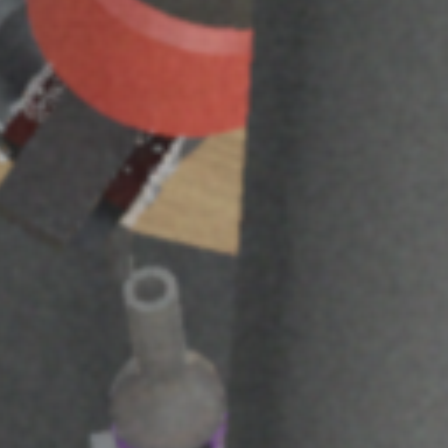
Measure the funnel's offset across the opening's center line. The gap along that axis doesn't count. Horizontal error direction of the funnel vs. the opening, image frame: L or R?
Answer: L
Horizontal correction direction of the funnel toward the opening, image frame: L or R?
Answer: R
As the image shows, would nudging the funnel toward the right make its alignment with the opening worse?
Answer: No
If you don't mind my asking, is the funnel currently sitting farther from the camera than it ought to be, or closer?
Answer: closer
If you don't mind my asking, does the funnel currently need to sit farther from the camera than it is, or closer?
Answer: farther
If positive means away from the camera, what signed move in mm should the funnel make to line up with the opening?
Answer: +12.4 mm
